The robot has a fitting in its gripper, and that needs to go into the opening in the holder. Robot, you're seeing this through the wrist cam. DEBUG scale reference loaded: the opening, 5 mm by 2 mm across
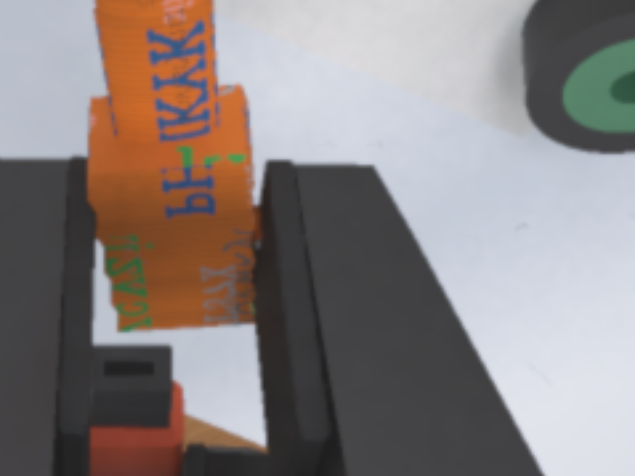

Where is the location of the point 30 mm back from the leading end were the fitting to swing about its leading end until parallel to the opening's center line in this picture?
[207, 64]
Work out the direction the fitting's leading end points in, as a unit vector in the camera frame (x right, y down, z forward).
[0.15, 0.49, 0.86]
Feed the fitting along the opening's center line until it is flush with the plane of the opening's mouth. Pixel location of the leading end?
[184, 368]
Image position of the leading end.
[187, 321]
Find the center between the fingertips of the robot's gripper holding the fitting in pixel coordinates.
[176, 209]
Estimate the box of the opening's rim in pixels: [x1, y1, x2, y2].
[103, 359, 154, 375]
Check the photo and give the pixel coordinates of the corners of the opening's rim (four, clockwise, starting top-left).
[104, 359], [153, 359], [154, 375], [103, 375]
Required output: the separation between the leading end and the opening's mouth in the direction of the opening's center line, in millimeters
7 mm
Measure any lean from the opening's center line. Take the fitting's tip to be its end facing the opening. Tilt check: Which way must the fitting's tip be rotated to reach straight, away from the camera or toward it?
The tip must be rotated 8° toward the camera.
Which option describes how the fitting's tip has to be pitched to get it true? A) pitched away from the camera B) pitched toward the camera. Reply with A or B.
B
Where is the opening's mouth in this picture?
[128, 367]
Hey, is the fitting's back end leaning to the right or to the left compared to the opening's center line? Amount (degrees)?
Left, 6°
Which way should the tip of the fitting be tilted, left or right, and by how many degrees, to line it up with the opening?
Left, 6 degrees
